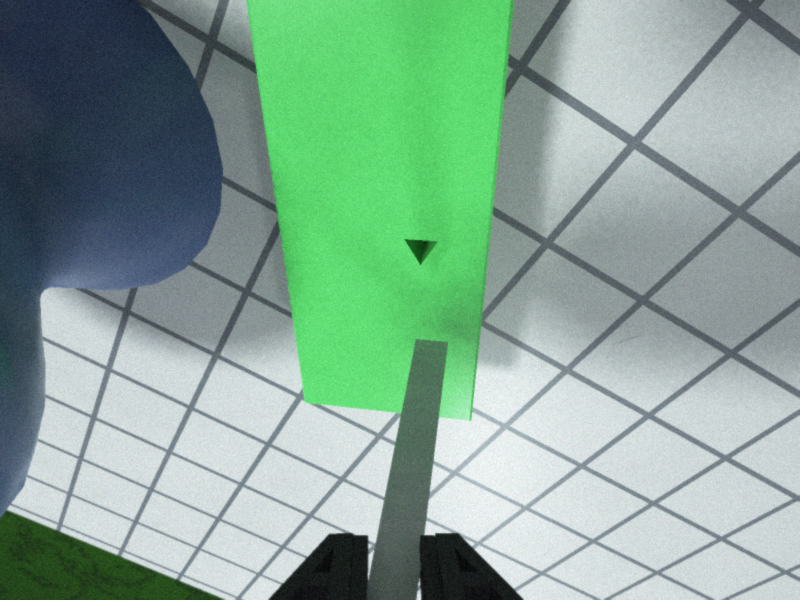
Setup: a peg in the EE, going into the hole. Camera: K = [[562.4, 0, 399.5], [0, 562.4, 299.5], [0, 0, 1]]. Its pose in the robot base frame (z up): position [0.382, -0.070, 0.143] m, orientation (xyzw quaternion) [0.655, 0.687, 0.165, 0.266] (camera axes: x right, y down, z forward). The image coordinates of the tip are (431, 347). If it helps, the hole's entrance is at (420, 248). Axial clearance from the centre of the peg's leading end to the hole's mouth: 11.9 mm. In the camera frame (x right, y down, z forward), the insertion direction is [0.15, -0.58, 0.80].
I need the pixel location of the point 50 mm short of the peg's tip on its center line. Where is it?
(399, 551)

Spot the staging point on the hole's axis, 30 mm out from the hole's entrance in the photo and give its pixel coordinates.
(401, 330)

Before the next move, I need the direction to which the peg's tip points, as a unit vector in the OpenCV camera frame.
[0.15, -0.58, 0.80]

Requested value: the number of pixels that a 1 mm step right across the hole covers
4.4

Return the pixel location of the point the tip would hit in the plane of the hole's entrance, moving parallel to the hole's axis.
(436, 316)

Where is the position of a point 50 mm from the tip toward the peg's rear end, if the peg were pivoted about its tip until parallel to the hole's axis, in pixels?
(398, 550)

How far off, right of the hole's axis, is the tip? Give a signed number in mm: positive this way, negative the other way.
+6.8

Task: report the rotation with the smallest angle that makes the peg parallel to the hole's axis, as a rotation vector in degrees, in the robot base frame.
[0, 0, 0]

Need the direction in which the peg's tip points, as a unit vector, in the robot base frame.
[0.00, 0.00, -1.00]

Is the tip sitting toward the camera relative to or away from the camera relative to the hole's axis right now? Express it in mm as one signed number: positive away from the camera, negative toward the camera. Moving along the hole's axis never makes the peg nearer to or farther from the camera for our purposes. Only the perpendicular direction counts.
+18.2

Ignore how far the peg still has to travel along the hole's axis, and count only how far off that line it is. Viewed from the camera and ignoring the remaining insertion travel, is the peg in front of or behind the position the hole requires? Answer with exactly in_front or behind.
behind

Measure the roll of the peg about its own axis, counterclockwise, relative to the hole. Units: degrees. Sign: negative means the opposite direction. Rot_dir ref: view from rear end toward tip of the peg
0

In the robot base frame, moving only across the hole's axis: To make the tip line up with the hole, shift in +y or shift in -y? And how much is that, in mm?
-y, 4.3 mm
